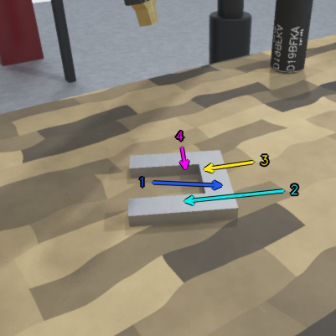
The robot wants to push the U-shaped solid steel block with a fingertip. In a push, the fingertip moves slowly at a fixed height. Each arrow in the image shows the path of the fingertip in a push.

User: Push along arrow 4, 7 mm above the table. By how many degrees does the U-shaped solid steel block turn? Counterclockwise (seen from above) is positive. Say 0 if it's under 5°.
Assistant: 0
